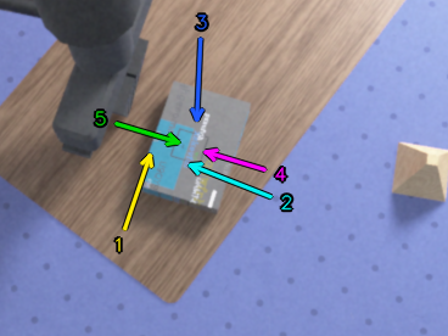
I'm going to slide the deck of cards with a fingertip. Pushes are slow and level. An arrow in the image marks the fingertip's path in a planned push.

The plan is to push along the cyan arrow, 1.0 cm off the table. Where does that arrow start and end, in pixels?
From [270, 196] to [190, 165]

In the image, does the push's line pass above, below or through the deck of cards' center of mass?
Below it

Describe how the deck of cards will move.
It slides, and turns clockwise by about 20° (seen from above).
